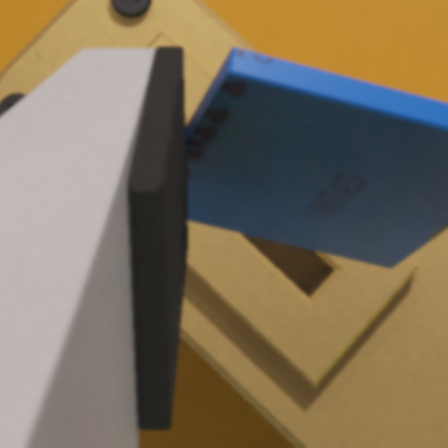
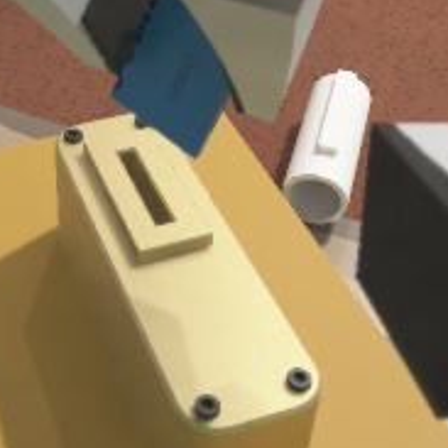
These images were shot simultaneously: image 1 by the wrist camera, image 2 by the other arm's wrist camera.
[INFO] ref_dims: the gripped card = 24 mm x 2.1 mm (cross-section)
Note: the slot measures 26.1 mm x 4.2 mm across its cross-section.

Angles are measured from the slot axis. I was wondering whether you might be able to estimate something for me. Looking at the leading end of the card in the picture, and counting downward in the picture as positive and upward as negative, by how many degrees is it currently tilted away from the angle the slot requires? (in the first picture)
+13.5°
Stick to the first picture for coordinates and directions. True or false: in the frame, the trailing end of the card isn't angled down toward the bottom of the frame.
True
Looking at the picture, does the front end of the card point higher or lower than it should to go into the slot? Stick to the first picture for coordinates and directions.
lower
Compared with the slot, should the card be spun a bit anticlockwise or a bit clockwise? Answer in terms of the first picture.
clockwise
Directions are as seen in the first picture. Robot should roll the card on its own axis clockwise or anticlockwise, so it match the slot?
clockwise
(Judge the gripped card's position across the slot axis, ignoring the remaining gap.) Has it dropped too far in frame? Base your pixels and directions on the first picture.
Yes
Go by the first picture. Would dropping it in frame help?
No
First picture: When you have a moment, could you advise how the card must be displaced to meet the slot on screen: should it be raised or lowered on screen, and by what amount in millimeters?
Raised, 4.0 mm
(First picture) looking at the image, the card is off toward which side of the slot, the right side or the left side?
the right side
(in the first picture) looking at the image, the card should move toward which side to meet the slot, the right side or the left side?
the left side
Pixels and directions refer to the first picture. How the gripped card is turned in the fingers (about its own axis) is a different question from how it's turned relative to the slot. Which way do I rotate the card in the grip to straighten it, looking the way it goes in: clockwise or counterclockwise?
counterclockwise
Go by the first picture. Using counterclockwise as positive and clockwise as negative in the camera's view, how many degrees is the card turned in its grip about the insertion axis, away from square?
-9.4°
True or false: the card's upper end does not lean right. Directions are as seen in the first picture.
false
